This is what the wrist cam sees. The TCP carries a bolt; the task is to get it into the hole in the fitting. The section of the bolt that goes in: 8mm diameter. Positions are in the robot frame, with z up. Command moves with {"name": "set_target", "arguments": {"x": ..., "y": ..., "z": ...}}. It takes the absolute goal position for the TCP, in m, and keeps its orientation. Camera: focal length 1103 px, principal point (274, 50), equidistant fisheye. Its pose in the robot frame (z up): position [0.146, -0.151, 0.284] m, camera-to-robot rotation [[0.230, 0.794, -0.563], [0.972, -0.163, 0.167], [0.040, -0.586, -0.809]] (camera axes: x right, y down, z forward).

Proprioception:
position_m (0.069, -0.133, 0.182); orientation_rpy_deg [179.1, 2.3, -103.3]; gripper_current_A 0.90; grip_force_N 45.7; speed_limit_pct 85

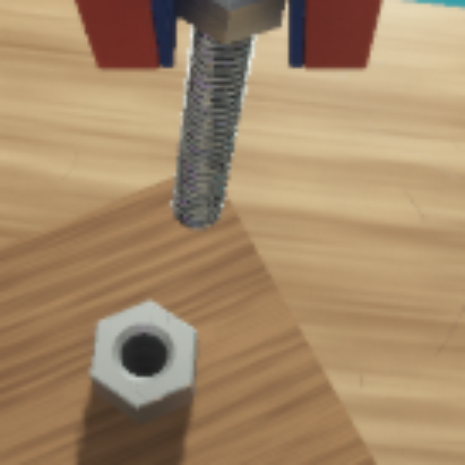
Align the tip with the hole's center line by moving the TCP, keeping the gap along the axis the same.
{"name": "set_target", "arguments": {"x": 0.079, "y": -0.145, "z": 0.182}}
